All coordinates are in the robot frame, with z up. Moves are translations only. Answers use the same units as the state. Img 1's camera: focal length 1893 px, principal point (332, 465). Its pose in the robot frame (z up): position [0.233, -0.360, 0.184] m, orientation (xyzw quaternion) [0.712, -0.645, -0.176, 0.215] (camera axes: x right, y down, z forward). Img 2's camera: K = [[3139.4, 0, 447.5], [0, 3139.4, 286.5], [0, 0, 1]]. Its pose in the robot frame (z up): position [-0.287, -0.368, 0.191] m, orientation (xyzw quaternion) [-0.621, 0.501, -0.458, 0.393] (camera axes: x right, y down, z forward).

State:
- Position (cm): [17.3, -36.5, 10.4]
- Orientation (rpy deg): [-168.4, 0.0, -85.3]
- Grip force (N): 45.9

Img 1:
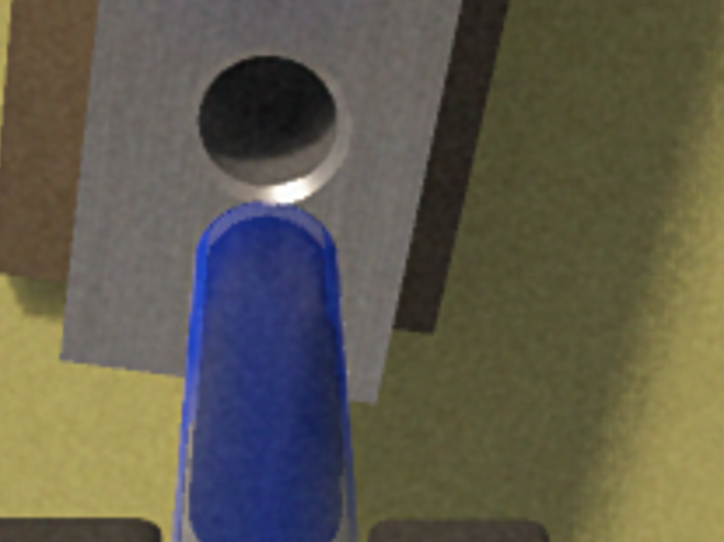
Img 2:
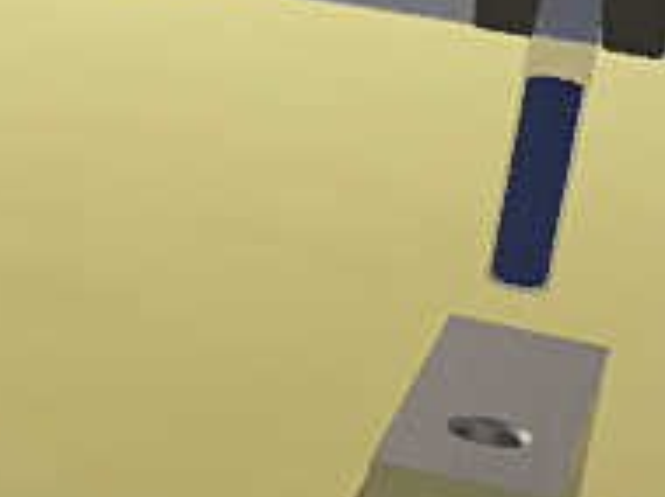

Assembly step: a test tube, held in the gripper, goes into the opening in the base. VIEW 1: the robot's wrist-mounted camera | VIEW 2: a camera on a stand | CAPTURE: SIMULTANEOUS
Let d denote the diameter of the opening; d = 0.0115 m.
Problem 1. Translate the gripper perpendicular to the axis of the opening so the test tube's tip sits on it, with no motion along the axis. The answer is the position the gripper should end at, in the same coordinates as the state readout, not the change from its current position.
[17.3, -36.5, 10.4]
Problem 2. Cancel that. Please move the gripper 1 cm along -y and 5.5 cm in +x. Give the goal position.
[22.8, -37.5, 10.4]
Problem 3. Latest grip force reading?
45.9 N
